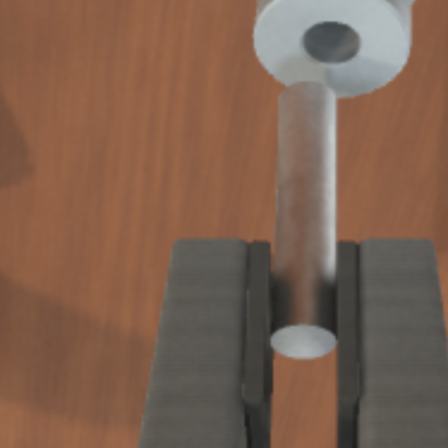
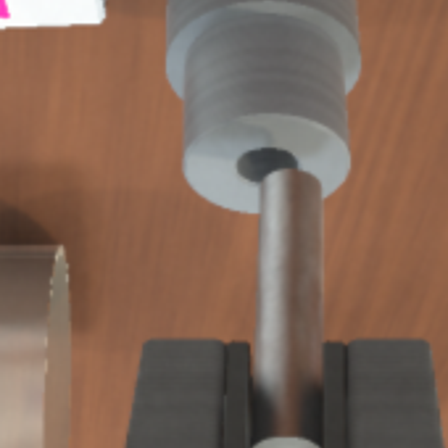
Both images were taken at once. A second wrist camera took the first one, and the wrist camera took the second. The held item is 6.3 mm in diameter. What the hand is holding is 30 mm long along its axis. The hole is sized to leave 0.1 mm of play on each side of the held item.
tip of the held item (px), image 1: (307, 99)
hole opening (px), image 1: (331, 45)
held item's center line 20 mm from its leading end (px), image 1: (305, 250)
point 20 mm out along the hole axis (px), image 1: (321, 179)
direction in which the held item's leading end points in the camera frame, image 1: [0.00, -0.74, 0.67]
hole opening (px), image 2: (267, 168)
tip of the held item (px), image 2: (291, 189)
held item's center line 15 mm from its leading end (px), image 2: (288, 310)
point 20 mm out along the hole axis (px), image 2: (272, 334)
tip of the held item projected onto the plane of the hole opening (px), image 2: (289, 147)
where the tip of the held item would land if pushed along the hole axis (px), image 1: (310, 66)
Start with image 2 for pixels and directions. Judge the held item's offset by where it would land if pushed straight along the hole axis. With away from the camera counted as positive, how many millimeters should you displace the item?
3.5 mm
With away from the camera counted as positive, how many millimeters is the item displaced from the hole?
-3.5 mm
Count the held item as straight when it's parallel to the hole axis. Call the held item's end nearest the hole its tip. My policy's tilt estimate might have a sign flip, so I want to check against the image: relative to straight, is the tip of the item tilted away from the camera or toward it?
The tip is tilted away from the camera.
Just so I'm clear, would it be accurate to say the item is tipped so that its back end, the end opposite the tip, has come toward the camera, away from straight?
Yes
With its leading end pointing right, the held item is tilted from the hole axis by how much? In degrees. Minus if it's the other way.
2.8
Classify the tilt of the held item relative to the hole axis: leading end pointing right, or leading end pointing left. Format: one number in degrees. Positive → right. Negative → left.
2.8
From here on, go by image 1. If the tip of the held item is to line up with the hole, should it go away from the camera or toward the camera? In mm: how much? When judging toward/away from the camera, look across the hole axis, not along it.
3.6 mm toward
